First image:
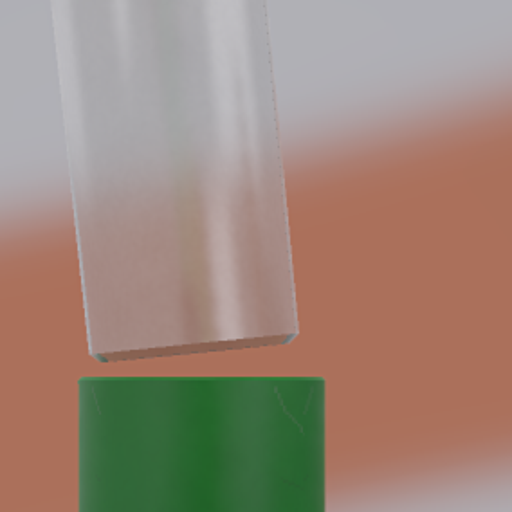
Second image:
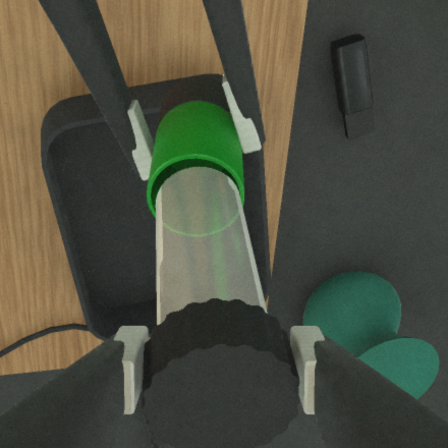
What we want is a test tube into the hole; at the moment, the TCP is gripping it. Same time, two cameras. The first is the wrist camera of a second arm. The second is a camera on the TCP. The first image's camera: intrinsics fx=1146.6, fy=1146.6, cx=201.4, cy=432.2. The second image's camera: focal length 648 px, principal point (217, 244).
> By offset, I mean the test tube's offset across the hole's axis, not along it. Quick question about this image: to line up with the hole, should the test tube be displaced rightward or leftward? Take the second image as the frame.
It should be displaced leftward.

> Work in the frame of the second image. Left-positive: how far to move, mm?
1 mm

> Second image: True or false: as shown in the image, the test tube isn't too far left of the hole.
True

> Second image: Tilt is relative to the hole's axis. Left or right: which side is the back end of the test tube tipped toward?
Right

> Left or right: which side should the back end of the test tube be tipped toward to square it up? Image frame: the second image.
Left

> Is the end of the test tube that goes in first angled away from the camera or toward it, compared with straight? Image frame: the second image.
away

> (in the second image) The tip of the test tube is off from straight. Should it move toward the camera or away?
toward
